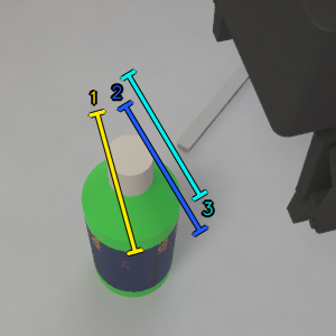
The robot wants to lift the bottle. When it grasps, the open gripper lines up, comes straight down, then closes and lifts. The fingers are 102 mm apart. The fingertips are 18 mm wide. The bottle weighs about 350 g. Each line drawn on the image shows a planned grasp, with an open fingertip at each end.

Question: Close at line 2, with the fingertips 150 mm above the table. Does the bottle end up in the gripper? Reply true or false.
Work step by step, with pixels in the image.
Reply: Open fingertips: [125, 106] and [200, 230]
Way in: clear.
The fingers overlap it by 26 mm from their tips.
They meet a corner or a slope.
That's too steep for friction to hold.
Answer: false
